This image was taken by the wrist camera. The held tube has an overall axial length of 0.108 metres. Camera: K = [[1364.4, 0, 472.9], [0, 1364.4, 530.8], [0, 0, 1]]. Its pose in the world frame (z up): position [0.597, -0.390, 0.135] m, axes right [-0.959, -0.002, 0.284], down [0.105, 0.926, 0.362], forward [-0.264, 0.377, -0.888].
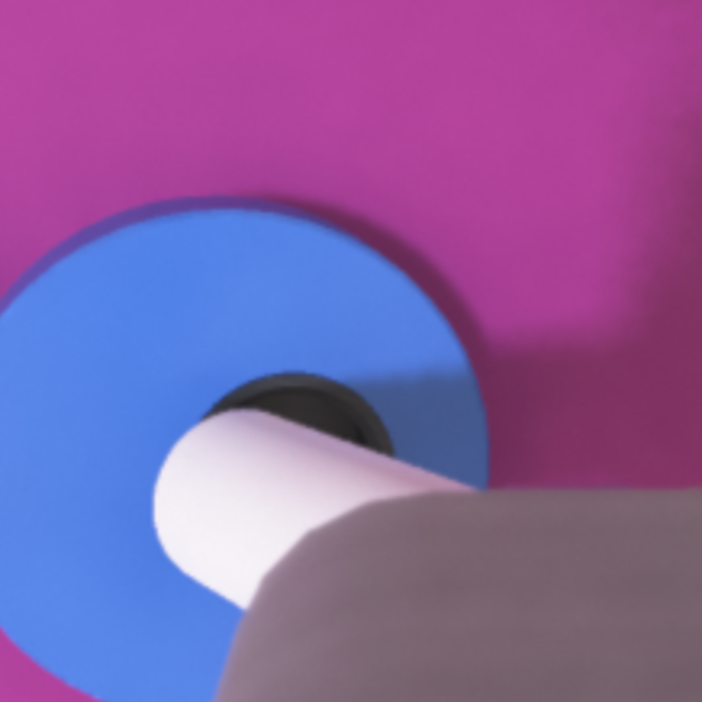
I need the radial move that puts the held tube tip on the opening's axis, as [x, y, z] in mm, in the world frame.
[-11.8, 2.3, 0.0]

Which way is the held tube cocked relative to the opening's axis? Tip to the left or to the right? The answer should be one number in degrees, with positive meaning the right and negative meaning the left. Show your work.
Tip at x=238, y=498
20 mm back along its center line: x=293, y=525
If it were straight, that would be at x=254, y=539
The difference has a component of 41.7 px to the right
At about 6.05 px/mm, that's 41.7 / 6.05 = 6.9 mm
Its tail end leans asin(6.9 / 20) = 20° that way, so its tip points to the left
Answer: -20

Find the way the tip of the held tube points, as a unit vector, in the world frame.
[0.34, 0.07, -0.94]

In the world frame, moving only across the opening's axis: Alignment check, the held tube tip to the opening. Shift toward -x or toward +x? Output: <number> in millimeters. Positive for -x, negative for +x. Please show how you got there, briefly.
Move to the right ≈ 10.4 mm, along [-0.94, -0.33, 0.00]
Move further from the camera ≈ 6.0 mm, along [-0.33, 0.94, 0.00]
x: 10.4 × -0.94 + 6.0 × -0.33 = -11.8 mm
Answer: 11.8

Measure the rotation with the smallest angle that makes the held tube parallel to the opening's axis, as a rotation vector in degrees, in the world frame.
[-4, 20, 0]

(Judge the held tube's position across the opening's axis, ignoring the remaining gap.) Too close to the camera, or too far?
Too close.

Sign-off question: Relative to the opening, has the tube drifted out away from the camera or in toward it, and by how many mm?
In toward the camera, 6.0 mm

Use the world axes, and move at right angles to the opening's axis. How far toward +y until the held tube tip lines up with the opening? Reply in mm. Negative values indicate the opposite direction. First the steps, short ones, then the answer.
Move to the right ≈ 10.4 mm, along [-0.94, -0.33, 0.00]
Move further from the camera ≈ 6.0 mm, along [-0.33, 0.94, 0.00]
y: 10.4 × -0.33 + 6.0 × 0.94 = 2.2 mm
Answer: 2.2
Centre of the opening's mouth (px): x=291, y=478
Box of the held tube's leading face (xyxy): [154, 410, 316, 585]
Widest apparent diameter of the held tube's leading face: 180 px
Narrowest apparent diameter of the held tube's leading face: 156 px
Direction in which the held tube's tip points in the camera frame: [-0.59, -0.24, 0.77]
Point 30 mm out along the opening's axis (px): x=320, y=535
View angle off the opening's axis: 21°
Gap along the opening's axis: 14.1 mm
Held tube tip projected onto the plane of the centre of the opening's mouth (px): x=228, y=473
